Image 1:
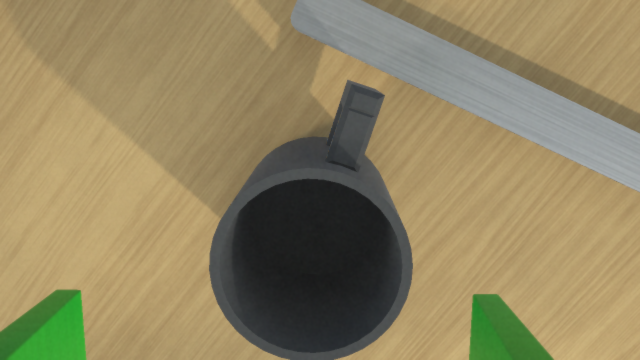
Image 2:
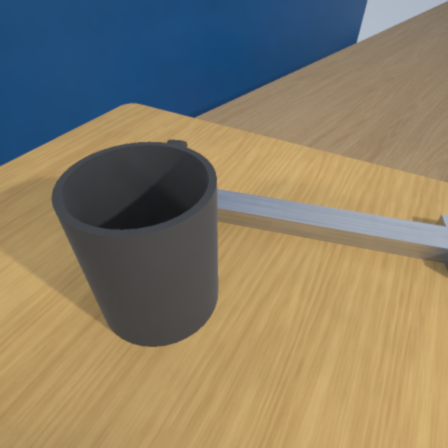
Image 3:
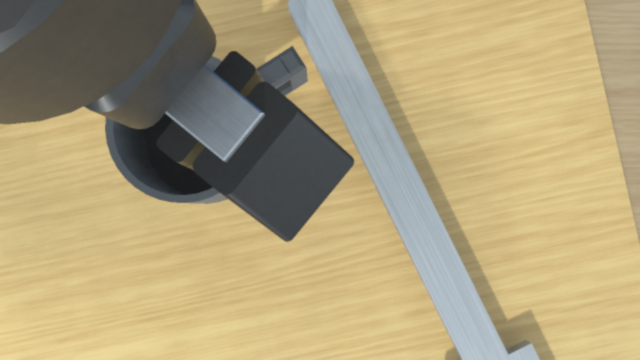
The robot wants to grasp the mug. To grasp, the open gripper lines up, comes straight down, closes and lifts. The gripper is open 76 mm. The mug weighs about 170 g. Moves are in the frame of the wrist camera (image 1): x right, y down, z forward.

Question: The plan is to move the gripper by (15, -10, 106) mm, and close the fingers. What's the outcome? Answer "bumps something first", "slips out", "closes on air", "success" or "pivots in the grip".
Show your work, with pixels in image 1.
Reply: Open fingertips: (234, 241) and (437, 243)
Their height above the table: 56 mm
Way in: a finger hits the mug at (212, 287).
Answer: bumps something first
